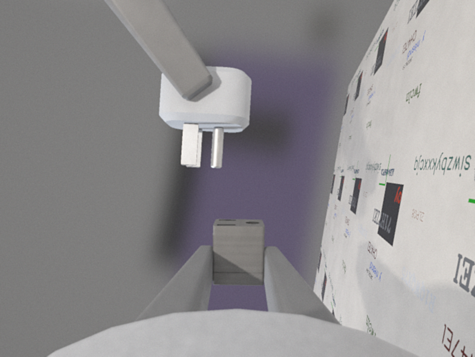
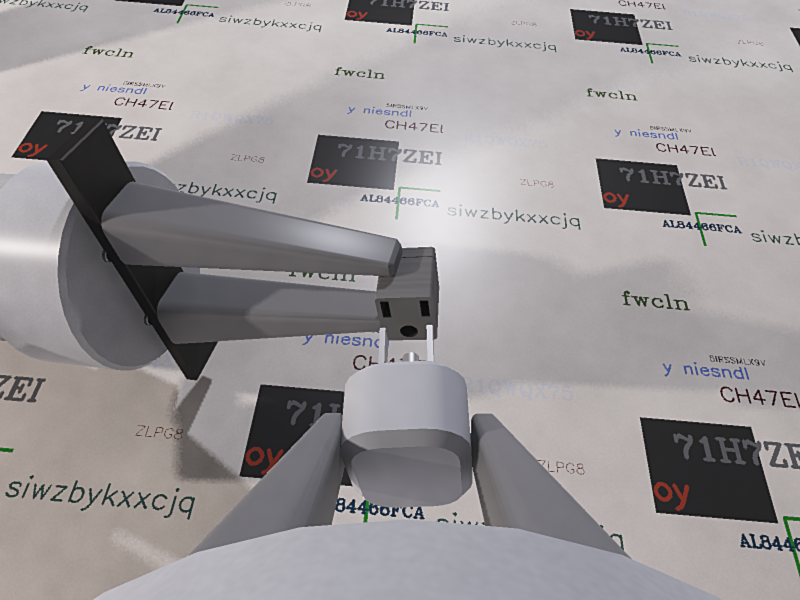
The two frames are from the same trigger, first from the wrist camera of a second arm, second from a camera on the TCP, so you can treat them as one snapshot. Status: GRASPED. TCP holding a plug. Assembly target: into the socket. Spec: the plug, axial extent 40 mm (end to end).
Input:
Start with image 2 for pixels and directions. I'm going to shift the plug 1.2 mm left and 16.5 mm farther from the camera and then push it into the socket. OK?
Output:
No. Swing the plug's back end 3.8 degrees left and 2.0 degrees closer to the camera, pivoting on its tip. Then make that move, and slide it straight in.
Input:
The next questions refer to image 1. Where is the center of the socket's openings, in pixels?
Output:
[238, 222]
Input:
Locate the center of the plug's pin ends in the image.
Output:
[202, 166]
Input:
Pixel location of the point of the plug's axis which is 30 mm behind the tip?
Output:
[206, 98]
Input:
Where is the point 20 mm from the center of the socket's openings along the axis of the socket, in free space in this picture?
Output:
[239, 175]
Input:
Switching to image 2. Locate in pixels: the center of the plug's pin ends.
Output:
[408, 343]
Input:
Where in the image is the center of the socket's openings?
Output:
[406, 319]
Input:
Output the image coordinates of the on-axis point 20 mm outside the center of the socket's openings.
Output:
[402, 368]
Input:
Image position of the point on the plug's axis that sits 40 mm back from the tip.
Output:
[408, 479]
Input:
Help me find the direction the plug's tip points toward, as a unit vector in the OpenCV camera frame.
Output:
[0.01, -0.75, 0.66]
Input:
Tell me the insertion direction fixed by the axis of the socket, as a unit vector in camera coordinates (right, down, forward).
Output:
[0.07, -0.73, 0.68]
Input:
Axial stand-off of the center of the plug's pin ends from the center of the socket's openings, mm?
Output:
23.5 mm
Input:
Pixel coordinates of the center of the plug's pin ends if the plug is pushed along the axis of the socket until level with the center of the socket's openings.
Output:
[413, 284]
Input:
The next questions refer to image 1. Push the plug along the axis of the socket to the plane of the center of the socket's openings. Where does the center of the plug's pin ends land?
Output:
[202, 220]
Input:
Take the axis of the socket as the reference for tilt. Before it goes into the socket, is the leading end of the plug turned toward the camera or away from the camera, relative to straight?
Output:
toward
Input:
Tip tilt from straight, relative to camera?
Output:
3.3° toward the camera.
